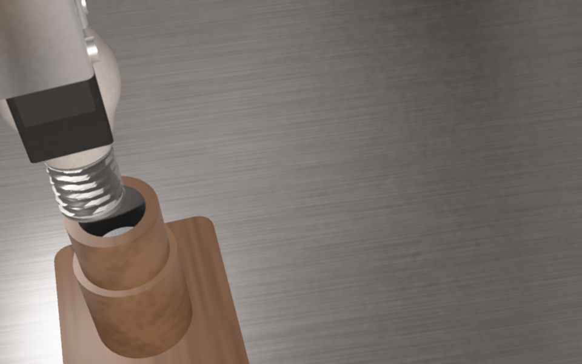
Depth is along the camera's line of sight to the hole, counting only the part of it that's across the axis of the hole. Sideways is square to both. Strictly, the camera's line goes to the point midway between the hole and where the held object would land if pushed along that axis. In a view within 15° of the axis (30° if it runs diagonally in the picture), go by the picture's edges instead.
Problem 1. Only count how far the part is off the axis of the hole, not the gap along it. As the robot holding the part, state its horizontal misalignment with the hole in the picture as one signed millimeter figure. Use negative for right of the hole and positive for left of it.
+4 mm

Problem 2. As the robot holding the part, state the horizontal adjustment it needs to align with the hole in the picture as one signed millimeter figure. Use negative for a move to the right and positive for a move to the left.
-4 mm

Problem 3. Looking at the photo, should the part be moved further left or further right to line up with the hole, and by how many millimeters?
Further right, 4 mm

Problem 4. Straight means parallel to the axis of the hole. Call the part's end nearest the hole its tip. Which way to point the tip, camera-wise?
Away from the camera.
